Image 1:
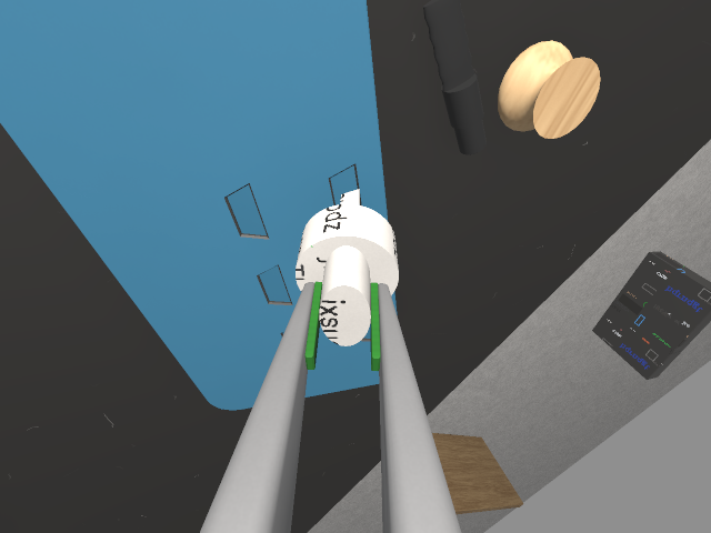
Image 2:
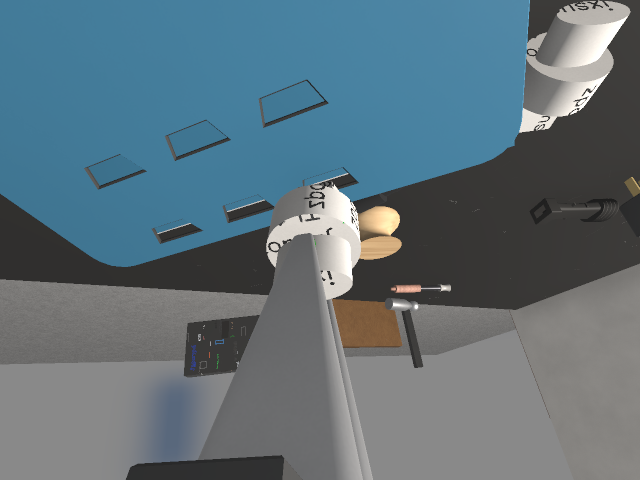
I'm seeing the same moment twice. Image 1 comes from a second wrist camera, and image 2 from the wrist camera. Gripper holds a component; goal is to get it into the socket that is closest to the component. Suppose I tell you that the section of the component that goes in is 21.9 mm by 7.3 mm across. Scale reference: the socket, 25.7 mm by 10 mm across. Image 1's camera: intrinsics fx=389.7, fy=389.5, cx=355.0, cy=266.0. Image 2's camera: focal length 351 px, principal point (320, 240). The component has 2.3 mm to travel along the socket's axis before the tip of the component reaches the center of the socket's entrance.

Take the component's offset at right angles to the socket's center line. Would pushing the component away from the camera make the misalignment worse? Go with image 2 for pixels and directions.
Yes
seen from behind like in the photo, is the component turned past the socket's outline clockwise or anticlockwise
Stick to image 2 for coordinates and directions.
clockwise
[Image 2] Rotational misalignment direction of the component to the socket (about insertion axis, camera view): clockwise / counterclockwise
clockwise
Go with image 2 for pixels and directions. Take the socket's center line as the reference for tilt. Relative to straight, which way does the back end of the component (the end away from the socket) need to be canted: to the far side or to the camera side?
Far side
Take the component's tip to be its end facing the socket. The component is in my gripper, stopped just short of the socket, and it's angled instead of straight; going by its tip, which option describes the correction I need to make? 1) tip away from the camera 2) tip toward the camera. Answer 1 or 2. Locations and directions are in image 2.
2
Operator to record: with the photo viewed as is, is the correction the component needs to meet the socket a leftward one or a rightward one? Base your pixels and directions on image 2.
Rightward
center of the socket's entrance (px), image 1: (346, 196)
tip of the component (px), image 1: (350, 210)
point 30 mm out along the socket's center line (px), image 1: (355, 240)
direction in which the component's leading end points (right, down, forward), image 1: [0.02, -0.66, 0.75]
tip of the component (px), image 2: (316, 190)
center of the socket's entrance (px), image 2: (326, 182)
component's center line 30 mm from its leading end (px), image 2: (314, 232)
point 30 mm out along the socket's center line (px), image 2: (330, 231)
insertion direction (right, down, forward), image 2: [-0.03, -0.76, 0.65]
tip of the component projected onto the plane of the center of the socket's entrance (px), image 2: (316, 187)
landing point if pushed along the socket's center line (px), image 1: (349, 207)
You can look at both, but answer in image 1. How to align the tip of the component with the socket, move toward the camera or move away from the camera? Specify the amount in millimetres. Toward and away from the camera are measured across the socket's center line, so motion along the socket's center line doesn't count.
toward, 5 mm
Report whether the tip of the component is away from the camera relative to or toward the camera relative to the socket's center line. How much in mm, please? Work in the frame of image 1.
away, 5 mm
